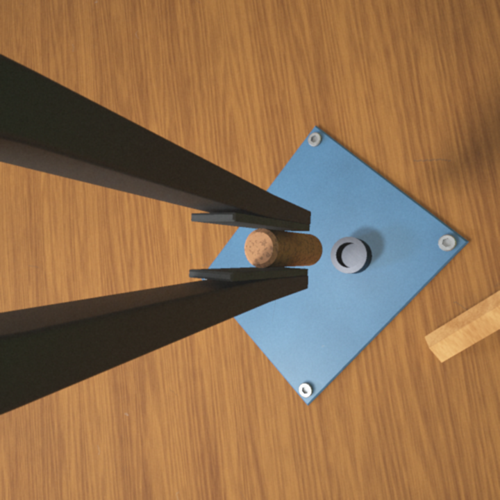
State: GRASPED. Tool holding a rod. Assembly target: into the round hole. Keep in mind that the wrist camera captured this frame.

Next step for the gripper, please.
Tilt the rod's tail end 3 degrees up in the image, pivoting on its tip. Move the rod 0.1 cm up in the image and 0.1 cm away from the camera. Then push it straight in.

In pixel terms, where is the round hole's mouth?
(348, 254)

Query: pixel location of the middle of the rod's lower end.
(308, 250)

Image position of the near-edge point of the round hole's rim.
(360, 257)

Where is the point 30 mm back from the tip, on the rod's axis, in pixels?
(265, 248)

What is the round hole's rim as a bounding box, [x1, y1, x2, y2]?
[335, 242, 360, 267]

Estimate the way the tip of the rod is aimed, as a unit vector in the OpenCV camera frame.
[0.53, 0.02, 0.85]

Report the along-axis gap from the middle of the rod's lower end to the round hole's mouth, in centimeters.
4.5 cm

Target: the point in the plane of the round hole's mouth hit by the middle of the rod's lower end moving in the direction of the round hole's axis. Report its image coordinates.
(349, 256)
